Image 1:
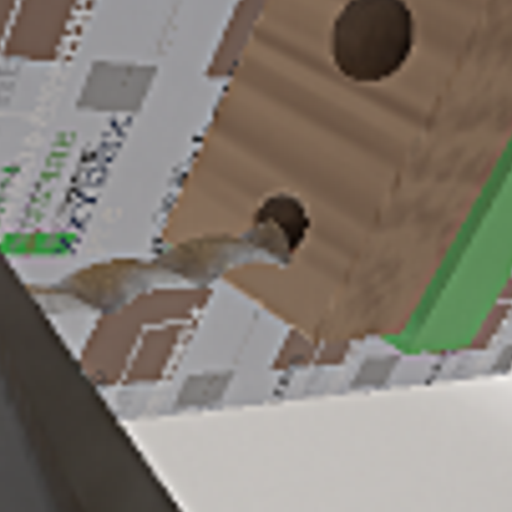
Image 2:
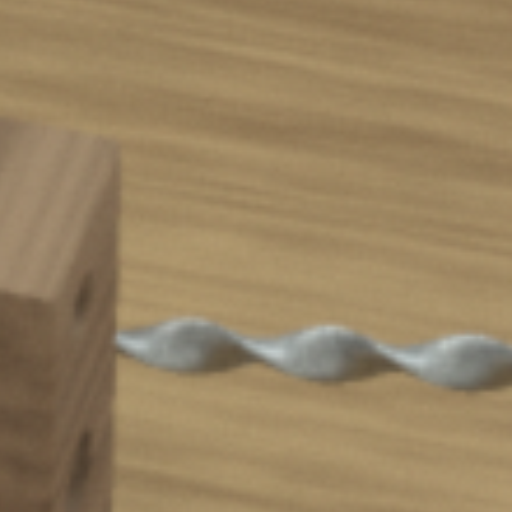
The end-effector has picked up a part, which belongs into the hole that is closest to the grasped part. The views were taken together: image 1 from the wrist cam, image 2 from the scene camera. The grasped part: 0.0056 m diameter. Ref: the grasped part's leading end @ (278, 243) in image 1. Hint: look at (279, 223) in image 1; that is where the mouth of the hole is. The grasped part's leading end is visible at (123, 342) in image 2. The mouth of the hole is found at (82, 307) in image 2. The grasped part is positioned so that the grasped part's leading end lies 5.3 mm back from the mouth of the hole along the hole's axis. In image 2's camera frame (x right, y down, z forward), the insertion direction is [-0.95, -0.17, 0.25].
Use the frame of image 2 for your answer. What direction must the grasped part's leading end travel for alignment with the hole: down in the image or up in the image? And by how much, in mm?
Up, 3 mm
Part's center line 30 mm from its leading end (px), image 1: (84, 293)
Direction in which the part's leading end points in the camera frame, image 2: [-0.94, -0.01, 0.34]
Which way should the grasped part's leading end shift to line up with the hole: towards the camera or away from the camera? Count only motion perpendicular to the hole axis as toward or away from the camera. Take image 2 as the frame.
Away
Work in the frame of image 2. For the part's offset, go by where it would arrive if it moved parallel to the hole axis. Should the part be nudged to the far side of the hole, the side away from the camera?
Yes
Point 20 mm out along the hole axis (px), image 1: (172, 226)
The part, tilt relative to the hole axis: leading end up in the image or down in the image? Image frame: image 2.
Down
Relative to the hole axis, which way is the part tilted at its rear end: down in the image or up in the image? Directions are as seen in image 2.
Up
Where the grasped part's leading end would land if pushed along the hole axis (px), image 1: (305, 242)
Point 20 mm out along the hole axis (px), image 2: (278, 347)
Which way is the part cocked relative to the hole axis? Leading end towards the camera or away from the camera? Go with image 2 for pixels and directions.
Away
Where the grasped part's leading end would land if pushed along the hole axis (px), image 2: (71, 331)
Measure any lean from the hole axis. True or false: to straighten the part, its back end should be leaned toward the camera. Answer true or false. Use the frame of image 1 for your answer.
true
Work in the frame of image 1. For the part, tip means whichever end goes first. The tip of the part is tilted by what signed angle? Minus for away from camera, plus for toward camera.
+6°
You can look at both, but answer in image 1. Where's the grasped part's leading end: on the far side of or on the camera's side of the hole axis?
Camera's side
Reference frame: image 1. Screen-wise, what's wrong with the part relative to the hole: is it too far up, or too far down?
It's too far down on the screen.
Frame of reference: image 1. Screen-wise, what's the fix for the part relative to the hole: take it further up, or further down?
Take it further up on the screen.
